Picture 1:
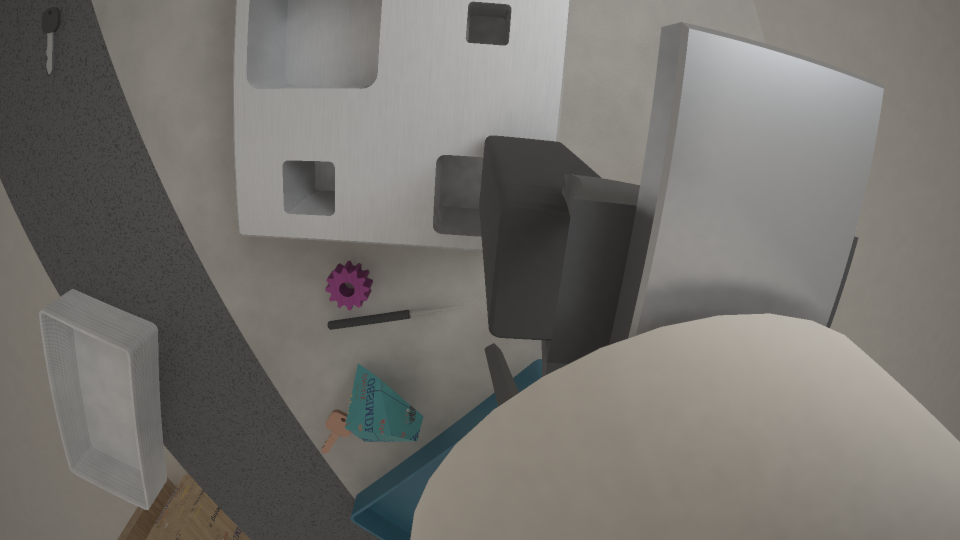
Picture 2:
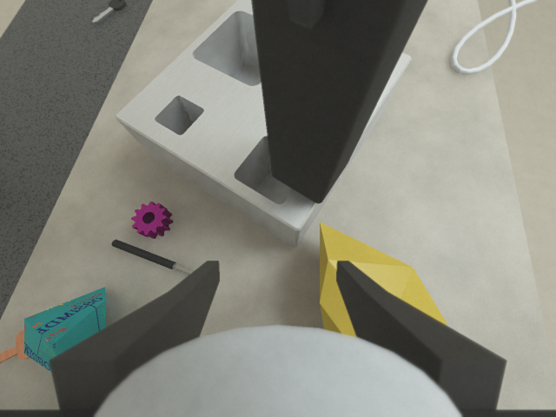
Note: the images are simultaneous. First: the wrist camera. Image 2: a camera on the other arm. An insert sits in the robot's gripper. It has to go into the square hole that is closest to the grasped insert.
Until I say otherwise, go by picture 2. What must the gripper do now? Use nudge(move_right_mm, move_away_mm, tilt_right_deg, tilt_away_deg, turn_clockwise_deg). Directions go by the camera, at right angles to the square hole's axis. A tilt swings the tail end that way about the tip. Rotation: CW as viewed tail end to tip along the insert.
nudge(-25.0, 0.3, 0, 2, -1)

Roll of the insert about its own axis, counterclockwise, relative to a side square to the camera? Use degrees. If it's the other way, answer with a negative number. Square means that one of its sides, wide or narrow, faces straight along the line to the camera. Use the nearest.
-22
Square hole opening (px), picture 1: (475, 197)
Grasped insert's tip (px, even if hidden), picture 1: (521, 176)
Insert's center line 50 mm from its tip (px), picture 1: (534, 204)
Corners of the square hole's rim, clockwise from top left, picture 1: (436, 154), (519, 160), (512, 238), (432, 233)
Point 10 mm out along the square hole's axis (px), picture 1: (475, 202)
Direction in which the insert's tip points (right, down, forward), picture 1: [-0.02, -0.39, 0.92]
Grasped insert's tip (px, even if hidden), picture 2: (309, 168)
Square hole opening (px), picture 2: (272, 168)
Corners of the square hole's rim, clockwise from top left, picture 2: (265, 133), (314, 160), (281, 206), (231, 176)
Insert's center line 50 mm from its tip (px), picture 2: (319, 119)
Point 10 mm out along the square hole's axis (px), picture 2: (272, 160)
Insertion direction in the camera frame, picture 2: [0.03, 0.34, 0.94]
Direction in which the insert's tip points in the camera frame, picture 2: [0.03, 0.32, 0.95]
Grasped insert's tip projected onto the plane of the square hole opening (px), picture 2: (309, 169)
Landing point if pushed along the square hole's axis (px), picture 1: (520, 176)

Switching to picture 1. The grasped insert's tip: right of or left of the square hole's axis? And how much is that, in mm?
Right, 22.5 mm

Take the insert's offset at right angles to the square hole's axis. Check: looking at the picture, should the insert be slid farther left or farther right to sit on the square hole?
Farther left
